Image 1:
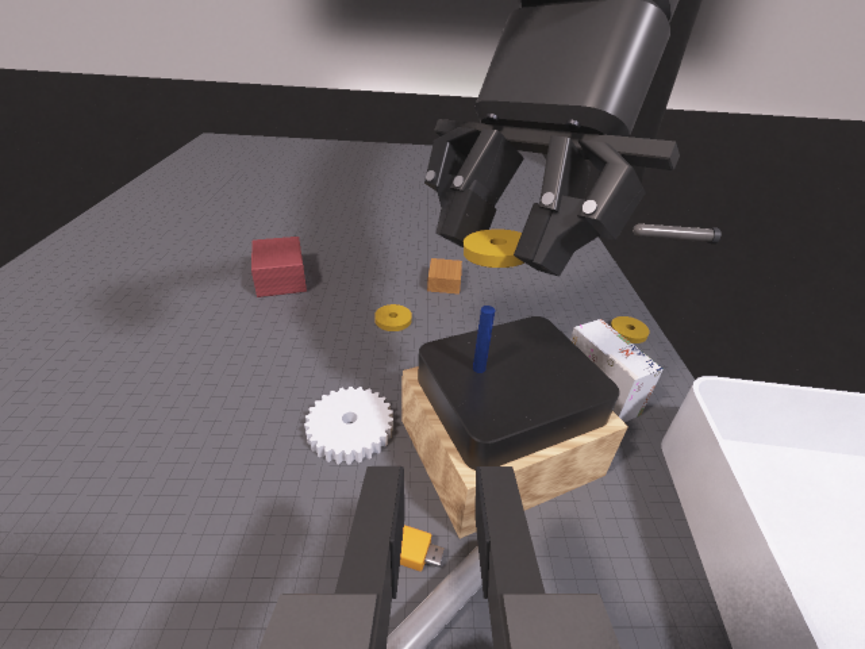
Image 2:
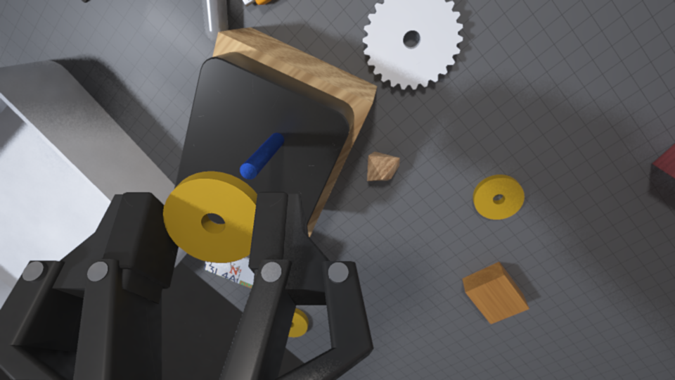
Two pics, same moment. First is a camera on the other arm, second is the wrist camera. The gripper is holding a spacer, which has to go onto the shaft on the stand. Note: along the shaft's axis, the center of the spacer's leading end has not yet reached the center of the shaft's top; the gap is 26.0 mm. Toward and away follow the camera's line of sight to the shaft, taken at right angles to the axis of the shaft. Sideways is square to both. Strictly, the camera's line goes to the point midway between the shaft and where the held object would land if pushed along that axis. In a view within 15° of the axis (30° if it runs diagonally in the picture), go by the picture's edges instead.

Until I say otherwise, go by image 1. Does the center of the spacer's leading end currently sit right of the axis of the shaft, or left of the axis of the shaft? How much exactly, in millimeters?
0.5 mm right
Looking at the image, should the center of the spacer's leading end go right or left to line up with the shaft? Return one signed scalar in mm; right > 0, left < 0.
-0.5
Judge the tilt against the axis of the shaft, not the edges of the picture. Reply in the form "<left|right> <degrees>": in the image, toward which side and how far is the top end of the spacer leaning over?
left 6
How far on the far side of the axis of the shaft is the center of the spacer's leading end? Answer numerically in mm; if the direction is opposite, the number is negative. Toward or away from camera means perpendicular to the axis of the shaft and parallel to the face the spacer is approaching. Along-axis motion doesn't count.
+2.1
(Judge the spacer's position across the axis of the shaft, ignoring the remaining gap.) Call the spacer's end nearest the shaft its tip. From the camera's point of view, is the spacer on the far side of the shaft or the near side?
The far side
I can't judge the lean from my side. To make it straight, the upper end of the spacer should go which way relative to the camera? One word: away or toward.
toward
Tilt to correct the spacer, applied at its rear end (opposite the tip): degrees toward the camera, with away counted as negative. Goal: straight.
4°
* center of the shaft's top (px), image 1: [488, 309]
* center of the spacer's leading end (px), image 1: [497, 253]
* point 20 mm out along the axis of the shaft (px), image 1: [494, 269]
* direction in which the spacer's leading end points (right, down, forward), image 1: [0.03, 0.86, 0.52]
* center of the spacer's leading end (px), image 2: [218, 214]
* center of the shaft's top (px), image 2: [248, 171]
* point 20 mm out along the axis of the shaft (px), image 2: [224, 198]
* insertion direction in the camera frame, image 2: [0.15, -0.44, 0.88]
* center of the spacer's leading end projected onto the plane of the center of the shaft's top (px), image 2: [251, 177]
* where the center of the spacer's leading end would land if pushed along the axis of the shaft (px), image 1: [489, 307]
